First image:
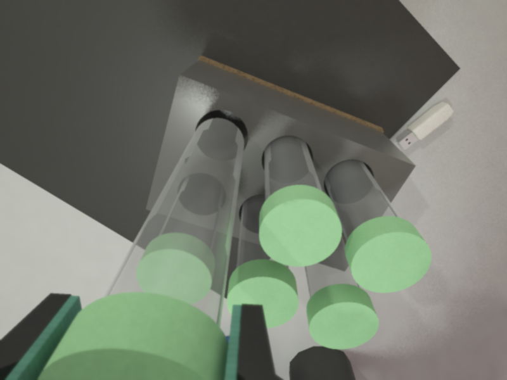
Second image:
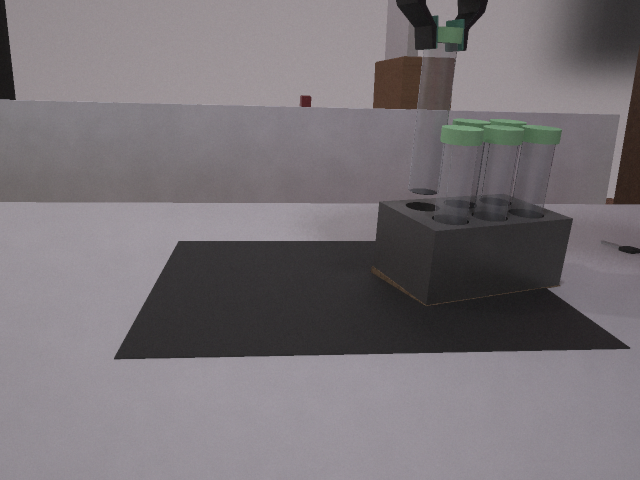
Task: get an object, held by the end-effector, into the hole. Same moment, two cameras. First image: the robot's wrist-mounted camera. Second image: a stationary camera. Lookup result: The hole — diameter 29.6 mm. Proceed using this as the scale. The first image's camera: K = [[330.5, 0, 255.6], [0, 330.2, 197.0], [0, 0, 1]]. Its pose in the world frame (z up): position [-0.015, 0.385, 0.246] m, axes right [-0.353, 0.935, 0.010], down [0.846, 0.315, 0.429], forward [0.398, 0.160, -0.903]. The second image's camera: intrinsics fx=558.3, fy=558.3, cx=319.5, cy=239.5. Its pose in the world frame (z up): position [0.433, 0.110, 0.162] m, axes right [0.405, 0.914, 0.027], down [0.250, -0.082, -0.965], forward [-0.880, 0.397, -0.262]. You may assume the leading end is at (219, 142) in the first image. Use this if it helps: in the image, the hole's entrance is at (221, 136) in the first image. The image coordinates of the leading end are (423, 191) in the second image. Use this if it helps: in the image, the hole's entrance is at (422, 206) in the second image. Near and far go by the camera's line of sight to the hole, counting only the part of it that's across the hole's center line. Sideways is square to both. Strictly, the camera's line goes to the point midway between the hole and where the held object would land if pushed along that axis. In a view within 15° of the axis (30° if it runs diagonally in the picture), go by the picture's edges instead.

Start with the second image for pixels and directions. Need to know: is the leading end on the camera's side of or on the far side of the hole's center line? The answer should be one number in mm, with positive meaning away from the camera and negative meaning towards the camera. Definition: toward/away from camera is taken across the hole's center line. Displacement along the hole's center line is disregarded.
+0.8
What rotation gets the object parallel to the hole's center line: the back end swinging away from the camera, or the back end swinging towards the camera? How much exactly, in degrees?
0.0 deg
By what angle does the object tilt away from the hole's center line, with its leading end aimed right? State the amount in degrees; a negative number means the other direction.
0.0
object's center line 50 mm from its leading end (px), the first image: (204, 186)
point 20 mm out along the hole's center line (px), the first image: (217, 149)
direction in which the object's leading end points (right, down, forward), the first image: [0.01, -0.49, 0.87]
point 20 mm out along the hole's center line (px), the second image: (425, 184)
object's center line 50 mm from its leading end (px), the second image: (430, 133)
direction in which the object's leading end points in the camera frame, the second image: [-0.06, 0.95, 0.32]
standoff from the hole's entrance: 13.1 mm
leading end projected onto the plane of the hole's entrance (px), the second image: (421, 206)
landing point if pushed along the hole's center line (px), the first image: (221, 134)
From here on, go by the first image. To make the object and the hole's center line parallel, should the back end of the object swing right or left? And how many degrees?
0.0 deg
